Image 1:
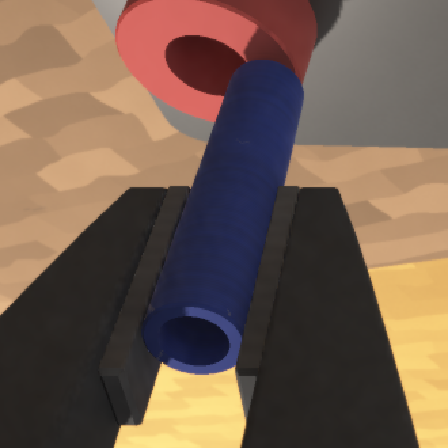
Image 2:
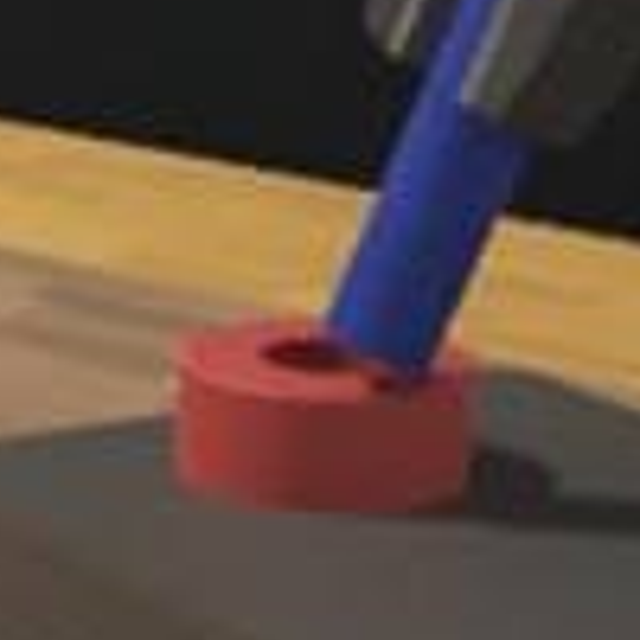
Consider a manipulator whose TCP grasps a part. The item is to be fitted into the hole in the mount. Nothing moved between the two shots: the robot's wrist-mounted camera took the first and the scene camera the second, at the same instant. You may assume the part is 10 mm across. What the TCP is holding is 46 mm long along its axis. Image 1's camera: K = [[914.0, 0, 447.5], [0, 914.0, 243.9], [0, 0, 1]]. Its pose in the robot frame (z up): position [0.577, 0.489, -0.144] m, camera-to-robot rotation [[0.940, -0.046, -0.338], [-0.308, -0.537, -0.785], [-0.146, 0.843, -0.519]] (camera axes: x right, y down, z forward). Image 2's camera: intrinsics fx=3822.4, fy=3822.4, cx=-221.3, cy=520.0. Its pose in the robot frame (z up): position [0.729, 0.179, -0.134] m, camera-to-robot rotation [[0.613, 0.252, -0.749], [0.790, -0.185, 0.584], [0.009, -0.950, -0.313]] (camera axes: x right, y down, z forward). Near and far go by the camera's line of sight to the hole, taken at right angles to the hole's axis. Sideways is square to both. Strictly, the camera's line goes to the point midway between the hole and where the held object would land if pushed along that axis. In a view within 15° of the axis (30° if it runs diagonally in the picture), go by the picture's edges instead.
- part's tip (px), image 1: (266, 92)
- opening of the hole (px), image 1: (208, 66)
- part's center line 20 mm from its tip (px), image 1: (241, 180)
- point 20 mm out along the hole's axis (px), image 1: (163, 184)
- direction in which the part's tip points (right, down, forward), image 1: [0.00, -0.64, 0.76]
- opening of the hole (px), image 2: (326, 355)
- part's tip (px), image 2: (375, 347)
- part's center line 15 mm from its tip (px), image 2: (447, 186)
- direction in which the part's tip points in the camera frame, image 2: [-0.35, 0.88, 0.32]
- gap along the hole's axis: 3.2 mm
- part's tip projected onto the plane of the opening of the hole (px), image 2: (373, 383)
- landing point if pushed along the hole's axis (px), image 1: (272, 74)
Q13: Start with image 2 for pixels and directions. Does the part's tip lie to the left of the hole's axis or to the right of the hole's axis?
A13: right
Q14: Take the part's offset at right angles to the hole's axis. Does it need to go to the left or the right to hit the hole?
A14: left
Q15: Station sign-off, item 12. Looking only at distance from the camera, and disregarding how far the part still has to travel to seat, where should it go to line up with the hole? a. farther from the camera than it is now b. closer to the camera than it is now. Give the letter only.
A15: a
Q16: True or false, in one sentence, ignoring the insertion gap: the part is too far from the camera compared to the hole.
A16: False, it is not too far from the camera.
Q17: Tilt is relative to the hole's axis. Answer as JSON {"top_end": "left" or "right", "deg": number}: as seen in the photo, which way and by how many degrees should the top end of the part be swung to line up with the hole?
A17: {"top_end": "left", "deg": 20}
